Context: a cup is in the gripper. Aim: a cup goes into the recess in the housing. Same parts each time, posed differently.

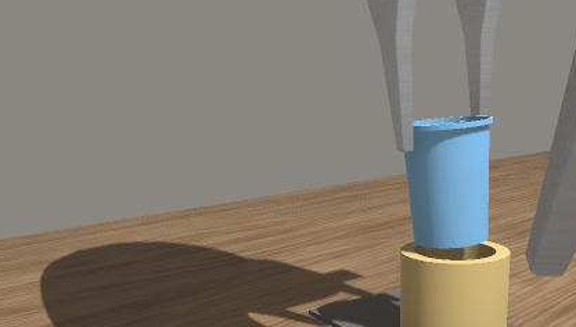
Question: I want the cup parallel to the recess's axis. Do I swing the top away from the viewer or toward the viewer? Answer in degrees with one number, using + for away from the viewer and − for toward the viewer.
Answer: 1
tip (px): (450, 238)
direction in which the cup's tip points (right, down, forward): [0.09, 0.96, 0.26]

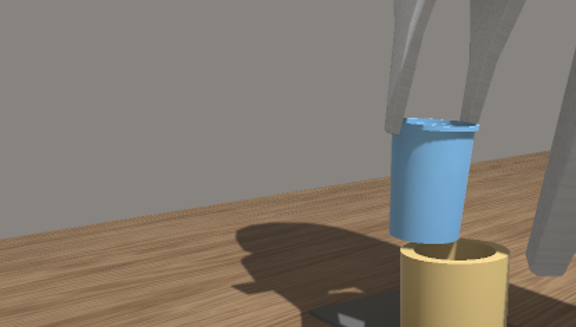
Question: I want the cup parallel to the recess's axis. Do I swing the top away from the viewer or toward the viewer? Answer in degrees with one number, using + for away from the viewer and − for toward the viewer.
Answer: 2
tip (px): (423, 234)
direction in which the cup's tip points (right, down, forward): [-0.05, 0.96, 0.29]

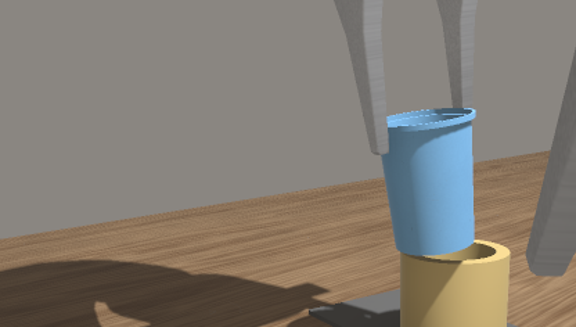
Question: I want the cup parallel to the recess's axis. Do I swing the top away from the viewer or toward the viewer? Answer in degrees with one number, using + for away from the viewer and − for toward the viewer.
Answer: 6
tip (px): (434, 242)
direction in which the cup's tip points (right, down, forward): [0.14, 0.94, 0.33]

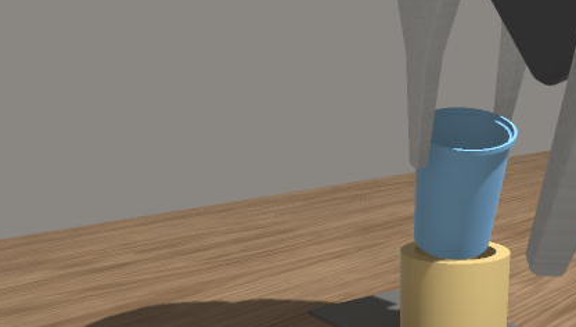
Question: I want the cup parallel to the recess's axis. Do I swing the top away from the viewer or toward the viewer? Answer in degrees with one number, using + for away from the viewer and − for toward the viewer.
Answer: 21
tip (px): (451, 237)
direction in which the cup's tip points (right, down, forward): [0.00, 0.81, 0.59]
